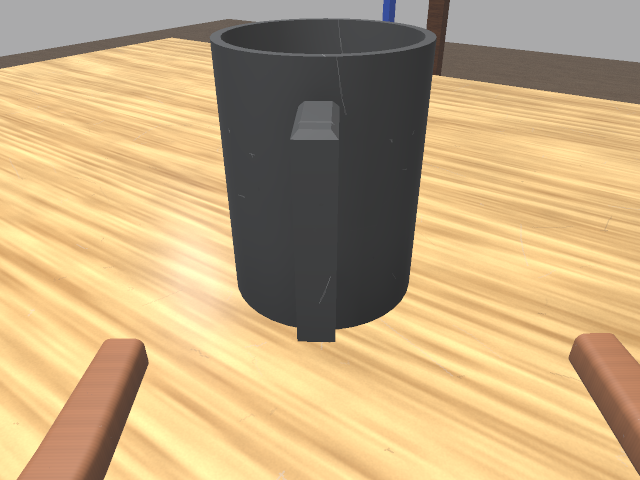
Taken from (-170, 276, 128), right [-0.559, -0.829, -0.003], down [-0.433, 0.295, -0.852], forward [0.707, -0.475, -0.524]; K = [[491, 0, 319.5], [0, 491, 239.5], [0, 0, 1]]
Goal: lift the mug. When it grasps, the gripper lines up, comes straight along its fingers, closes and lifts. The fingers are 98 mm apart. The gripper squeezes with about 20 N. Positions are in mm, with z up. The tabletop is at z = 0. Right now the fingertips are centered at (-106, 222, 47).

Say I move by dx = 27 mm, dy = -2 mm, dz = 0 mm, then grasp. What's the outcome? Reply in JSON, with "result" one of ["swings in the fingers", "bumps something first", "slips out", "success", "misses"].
{"result": "misses"}

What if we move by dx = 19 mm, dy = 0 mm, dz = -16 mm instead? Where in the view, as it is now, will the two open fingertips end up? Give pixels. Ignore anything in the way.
(136, 354) and (492, 350)

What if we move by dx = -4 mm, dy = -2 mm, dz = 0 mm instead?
(161, 358) and (591, 353)

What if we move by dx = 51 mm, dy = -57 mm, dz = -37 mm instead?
(268, 287) and (514, 285)

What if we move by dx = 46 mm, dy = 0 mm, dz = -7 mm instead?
(104, 279) and (427, 276)
